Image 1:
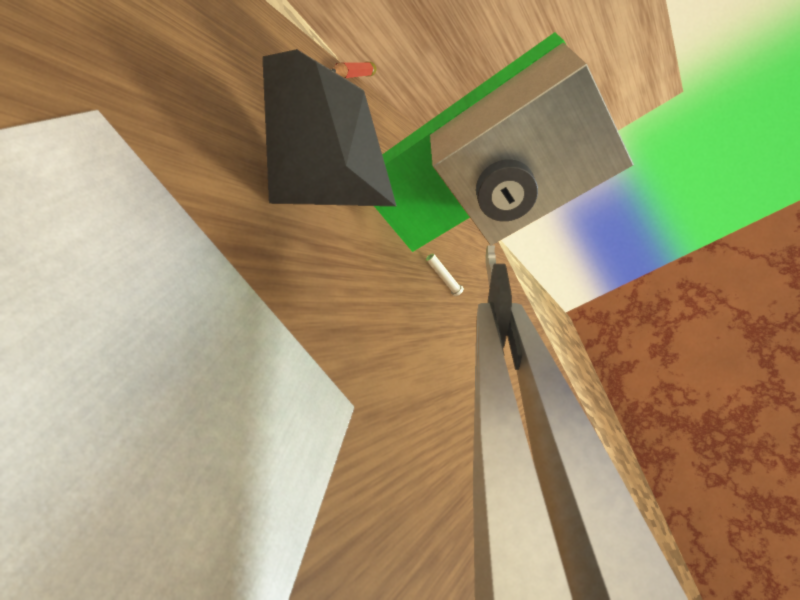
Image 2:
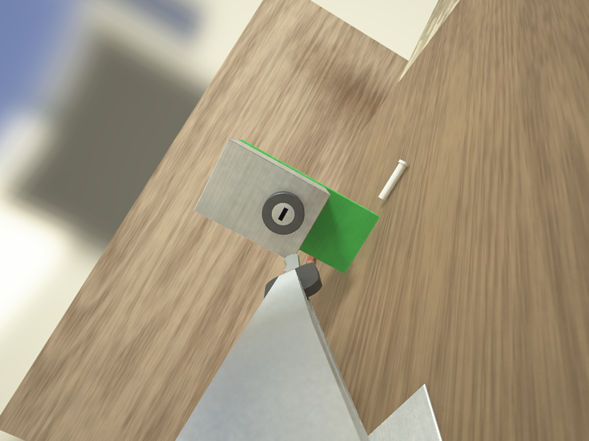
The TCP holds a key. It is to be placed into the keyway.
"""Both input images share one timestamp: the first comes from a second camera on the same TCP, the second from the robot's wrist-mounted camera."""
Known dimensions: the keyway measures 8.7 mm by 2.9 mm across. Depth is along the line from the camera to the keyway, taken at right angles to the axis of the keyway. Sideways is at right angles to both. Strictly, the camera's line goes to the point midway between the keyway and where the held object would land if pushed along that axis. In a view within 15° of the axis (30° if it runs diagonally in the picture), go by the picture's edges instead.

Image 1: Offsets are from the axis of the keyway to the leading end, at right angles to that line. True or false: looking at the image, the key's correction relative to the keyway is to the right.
True

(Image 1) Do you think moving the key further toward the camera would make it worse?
Yes

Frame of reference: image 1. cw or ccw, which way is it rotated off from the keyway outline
cw

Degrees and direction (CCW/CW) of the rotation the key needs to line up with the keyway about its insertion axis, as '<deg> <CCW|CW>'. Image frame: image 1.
36 CCW

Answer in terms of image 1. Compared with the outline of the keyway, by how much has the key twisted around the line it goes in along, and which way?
Clockwise, 36°.

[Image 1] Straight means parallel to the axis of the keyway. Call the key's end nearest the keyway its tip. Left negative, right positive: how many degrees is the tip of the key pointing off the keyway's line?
2°

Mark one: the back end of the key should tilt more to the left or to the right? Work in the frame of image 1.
right

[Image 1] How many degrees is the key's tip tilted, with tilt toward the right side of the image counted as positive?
2°
